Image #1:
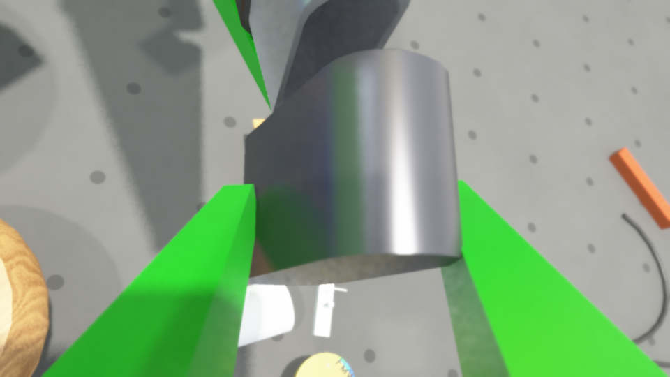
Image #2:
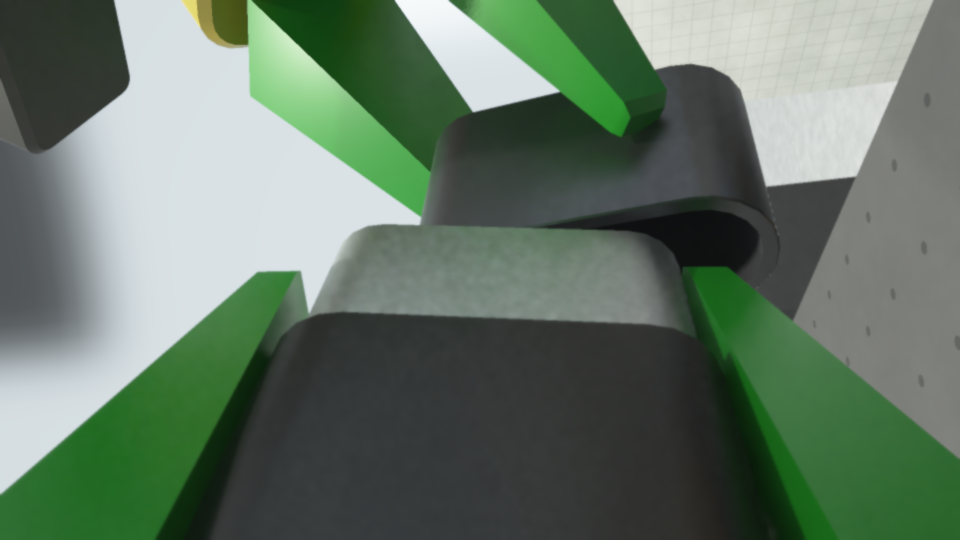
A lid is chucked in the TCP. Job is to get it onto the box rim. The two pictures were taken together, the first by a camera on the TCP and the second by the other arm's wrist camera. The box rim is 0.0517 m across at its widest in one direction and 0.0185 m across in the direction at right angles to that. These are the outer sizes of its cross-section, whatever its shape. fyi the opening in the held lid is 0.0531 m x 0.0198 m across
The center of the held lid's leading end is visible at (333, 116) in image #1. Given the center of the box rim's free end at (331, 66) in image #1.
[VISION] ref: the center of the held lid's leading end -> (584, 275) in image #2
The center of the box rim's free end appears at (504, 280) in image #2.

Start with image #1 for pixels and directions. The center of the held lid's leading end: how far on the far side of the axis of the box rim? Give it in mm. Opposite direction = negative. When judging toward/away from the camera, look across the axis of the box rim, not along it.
12
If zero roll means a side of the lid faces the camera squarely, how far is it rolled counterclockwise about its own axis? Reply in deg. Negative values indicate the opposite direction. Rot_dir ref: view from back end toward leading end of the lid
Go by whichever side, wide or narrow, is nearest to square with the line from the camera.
-31
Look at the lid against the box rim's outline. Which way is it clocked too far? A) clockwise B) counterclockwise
A
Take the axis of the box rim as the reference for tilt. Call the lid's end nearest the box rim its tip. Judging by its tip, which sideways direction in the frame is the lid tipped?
Right
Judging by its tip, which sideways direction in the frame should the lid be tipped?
Left
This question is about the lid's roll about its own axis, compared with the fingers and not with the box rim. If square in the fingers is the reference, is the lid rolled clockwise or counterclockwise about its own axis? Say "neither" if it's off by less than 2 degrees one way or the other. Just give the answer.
clockwise
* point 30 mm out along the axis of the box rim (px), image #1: (374, 217)
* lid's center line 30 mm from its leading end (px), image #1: (336, 258)
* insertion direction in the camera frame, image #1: [-0.26, -0.94, 0.21]
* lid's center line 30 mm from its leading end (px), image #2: (583, 153)
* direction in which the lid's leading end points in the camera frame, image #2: [-0.09, 0.74, -0.66]
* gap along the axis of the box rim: 5 mm
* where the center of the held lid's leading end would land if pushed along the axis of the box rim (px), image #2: (585, 294)
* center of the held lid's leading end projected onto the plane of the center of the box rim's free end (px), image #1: (327, 94)
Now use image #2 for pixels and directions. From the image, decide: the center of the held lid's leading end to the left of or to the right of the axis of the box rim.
right
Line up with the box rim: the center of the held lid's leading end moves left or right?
left
